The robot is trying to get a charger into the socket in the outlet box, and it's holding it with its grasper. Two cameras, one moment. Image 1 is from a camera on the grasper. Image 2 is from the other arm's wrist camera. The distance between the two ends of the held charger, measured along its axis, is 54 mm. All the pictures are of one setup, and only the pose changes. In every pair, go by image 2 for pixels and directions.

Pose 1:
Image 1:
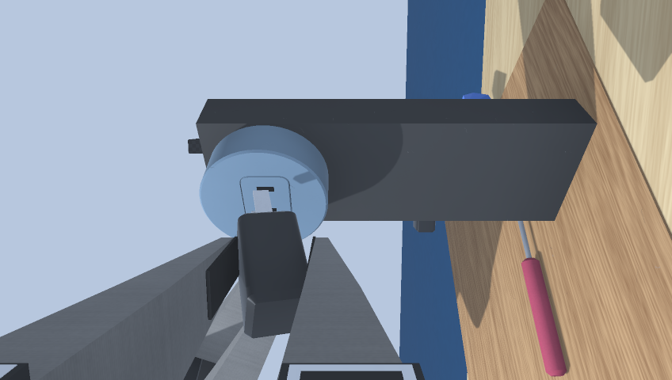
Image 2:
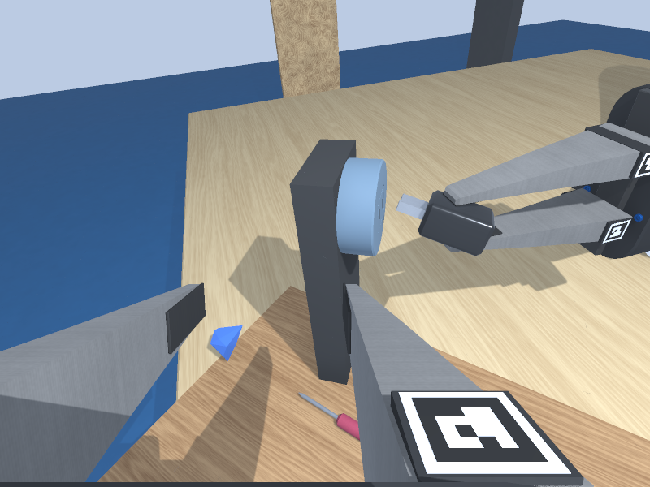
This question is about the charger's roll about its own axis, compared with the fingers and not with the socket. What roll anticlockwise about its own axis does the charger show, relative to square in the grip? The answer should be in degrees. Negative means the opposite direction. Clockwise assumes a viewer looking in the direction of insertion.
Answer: -11.0
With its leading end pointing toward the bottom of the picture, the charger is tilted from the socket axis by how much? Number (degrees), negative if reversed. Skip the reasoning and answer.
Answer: -15.8
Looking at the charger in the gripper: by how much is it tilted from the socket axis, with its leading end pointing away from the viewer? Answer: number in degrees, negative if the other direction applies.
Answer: -0.7
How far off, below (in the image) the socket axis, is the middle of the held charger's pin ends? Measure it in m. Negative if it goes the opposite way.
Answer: -0.0052
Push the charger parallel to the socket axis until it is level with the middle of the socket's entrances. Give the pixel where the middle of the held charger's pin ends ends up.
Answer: [382, 200]

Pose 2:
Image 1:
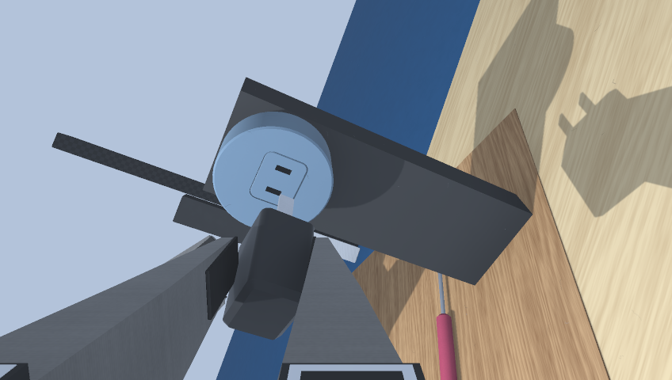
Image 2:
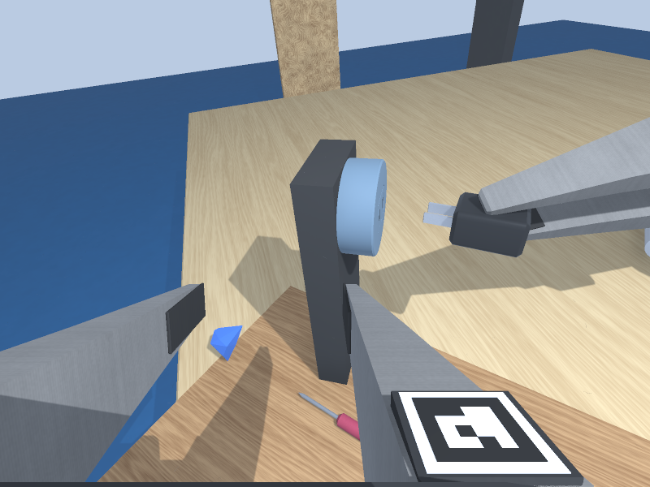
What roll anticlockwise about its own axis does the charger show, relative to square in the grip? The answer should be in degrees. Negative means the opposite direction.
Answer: -28.8
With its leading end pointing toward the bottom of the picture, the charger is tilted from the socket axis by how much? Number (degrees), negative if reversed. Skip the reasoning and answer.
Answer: -5.9
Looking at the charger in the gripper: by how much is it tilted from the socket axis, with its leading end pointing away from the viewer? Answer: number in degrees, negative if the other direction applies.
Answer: +8.2
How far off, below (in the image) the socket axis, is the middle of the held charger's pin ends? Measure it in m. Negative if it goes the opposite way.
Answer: -0.0001
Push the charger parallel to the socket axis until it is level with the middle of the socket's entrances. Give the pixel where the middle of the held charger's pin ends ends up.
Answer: [381, 208]

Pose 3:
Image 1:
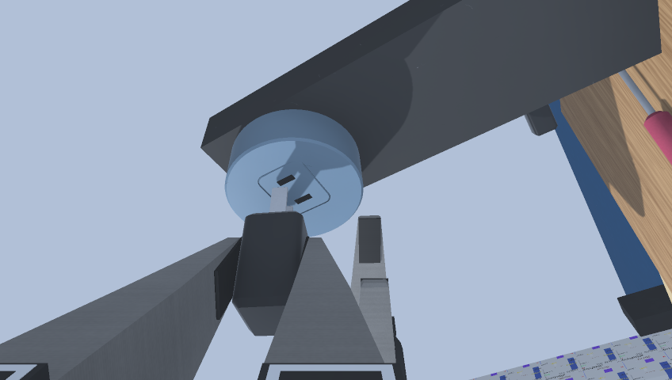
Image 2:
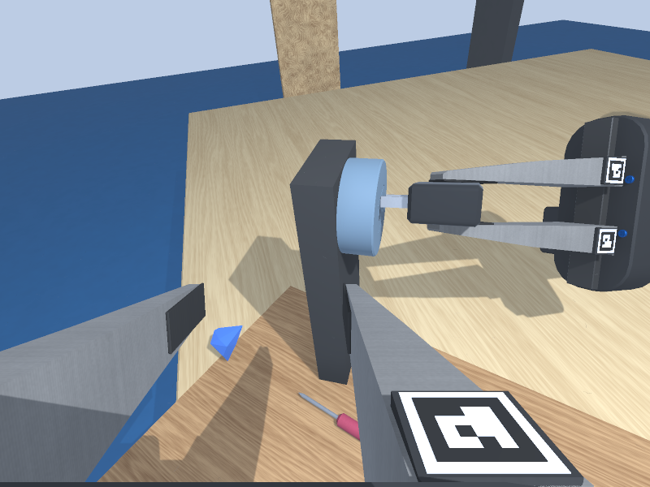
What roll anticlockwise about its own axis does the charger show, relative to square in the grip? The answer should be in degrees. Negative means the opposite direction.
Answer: +5.3
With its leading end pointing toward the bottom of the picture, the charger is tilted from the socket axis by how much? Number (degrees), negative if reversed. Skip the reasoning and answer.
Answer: +1.7
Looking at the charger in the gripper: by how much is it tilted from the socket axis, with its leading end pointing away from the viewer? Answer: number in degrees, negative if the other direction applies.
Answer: +6.9
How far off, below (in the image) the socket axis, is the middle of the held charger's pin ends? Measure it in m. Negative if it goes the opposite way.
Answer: -0.0050
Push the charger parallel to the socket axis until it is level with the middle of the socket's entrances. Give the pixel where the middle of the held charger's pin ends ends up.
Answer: [381, 200]

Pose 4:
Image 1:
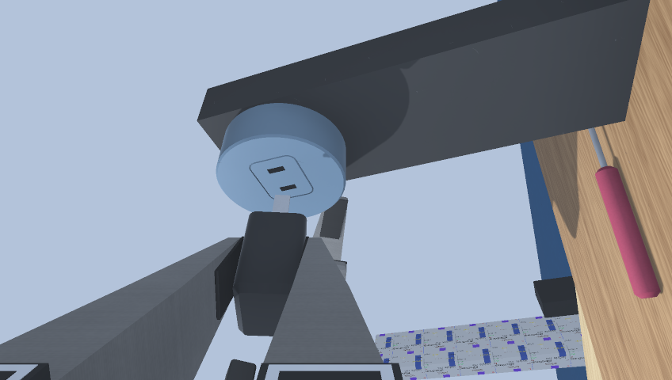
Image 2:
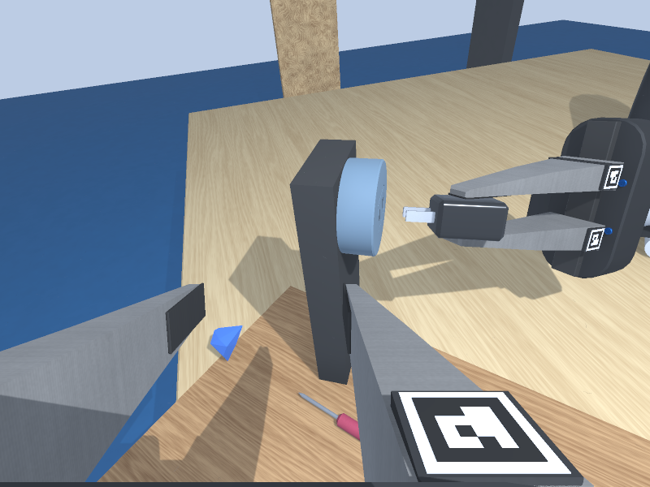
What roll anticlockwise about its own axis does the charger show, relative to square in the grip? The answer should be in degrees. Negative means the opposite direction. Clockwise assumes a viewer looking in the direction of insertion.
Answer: -3.6
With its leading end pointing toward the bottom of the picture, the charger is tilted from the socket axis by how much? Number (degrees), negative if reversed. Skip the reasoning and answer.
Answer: +1.6
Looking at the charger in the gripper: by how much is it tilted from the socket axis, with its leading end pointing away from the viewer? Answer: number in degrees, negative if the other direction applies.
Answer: -10.9
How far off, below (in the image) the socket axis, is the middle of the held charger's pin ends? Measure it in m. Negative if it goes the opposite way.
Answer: +0.0019
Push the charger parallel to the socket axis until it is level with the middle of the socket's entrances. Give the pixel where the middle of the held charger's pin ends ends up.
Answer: [380, 211]

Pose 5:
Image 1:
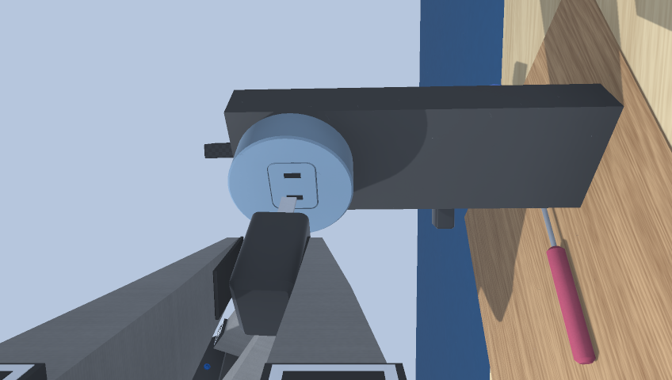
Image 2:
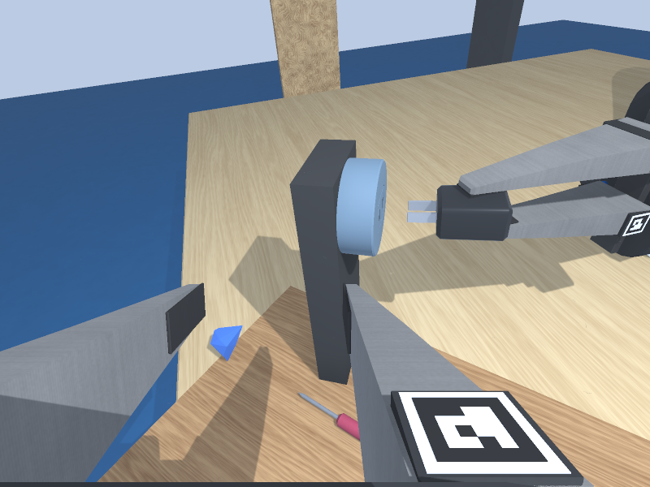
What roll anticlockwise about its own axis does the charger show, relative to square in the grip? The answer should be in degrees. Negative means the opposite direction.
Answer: +1.7
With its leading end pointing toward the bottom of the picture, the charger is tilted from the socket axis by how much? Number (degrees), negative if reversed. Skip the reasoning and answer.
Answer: +3.6
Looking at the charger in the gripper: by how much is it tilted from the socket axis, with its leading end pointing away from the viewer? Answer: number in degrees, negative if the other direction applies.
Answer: +0.2
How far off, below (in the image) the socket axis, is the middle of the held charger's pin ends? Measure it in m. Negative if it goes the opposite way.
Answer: +0.0002
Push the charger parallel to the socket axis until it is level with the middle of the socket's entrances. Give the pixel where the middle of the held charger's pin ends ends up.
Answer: [381, 209]
